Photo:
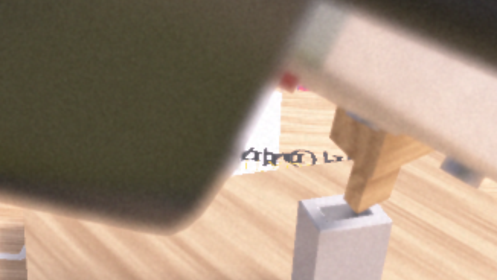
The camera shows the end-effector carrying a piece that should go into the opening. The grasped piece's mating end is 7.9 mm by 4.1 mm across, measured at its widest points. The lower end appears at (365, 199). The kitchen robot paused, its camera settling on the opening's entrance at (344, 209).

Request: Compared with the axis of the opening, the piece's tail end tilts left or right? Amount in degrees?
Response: right, 6°

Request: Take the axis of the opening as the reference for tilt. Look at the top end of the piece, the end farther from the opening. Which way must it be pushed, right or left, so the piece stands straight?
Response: Left

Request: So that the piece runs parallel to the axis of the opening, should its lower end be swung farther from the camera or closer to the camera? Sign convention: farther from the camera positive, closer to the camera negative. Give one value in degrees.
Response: -13

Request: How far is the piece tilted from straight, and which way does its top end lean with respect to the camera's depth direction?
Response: 13 degrees, top end toward the camera

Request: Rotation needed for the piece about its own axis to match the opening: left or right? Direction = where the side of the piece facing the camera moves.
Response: left

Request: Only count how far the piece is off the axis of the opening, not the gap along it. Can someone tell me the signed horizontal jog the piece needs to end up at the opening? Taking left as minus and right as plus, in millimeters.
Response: -3.6 mm

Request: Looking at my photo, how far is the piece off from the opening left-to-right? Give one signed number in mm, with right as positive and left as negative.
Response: +3.6 mm

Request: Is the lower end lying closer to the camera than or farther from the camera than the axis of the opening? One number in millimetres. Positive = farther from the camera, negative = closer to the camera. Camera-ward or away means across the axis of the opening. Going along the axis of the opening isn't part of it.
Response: -3.1

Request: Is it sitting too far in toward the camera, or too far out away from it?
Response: Too far in toward the camera

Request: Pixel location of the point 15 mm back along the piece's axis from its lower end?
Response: (386, 138)

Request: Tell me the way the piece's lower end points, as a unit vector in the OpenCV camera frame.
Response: [-0.09, 0.61, 0.79]

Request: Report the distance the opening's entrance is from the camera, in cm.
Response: 13.0 cm

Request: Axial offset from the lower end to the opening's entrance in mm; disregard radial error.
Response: 5.0 mm

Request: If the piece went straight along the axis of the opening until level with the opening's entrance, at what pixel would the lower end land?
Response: (362, 221)

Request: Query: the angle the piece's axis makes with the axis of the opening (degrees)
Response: 14°
